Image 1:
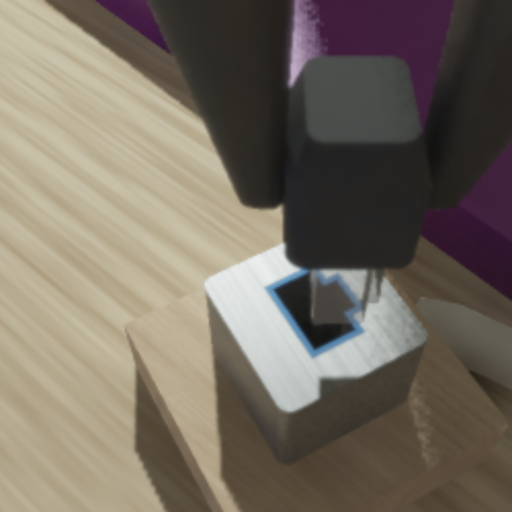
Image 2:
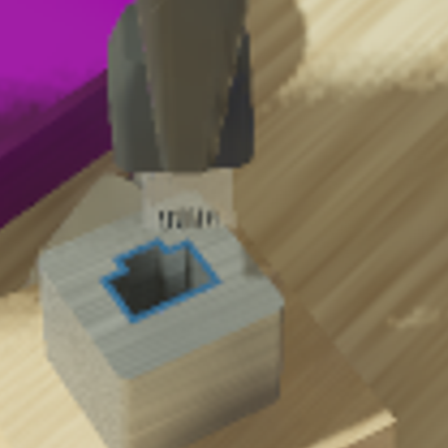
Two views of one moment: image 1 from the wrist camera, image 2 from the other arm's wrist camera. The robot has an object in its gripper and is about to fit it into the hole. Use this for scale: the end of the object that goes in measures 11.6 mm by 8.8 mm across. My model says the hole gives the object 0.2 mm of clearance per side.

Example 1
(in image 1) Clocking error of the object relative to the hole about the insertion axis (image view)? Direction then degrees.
CW 28.7 deg
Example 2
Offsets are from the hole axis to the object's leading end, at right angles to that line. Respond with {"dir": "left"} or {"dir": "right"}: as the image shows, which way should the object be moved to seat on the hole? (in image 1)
{"dir": "left"}
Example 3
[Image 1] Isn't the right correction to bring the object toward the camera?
No
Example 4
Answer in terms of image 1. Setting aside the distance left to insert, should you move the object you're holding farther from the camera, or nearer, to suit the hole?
Farther
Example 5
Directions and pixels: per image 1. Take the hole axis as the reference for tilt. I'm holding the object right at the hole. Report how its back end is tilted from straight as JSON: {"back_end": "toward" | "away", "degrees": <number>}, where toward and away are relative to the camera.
{"back_end": "away", "degrees": 2.7}
